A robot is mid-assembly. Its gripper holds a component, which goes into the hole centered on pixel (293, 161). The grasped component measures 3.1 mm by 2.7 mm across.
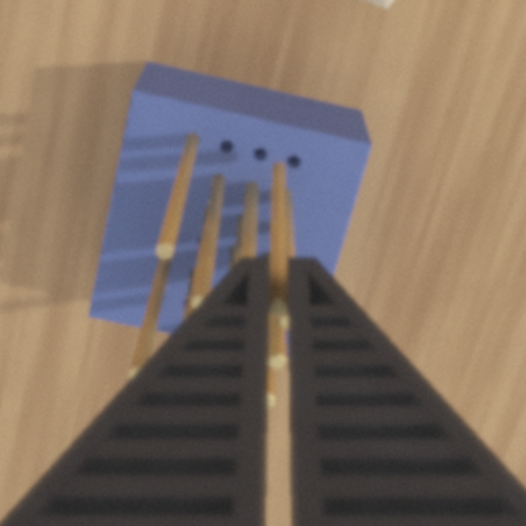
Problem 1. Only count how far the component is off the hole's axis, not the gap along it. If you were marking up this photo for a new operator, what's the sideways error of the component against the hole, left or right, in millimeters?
Left, 3.2 mm
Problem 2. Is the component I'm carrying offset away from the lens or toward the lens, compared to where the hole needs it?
It's offset toward the lens.
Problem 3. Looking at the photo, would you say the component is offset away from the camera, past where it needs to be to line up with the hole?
No
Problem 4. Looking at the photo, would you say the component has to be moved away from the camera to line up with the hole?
Yes
